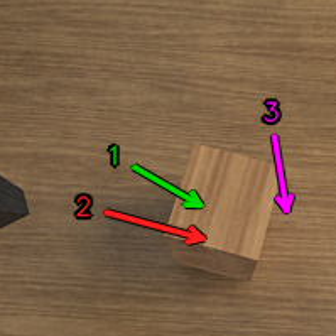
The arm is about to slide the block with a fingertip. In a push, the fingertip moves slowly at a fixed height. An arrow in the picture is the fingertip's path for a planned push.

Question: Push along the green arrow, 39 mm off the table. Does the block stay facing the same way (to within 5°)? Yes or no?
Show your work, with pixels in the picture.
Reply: The push goes from [134, 167] to [200, 205].
In the picture, it goes mostly right.
The center of mass is at [224, 218].
The push's line passes through the center of mass.
Pushing right, through the center of mass, slides it with almost no turn.
Answer: Yes
